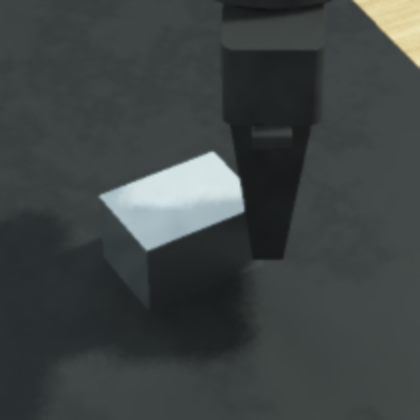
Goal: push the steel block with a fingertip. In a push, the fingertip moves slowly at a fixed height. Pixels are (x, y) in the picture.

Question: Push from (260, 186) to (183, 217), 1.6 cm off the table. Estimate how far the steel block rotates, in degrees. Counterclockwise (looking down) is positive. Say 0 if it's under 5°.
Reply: 14
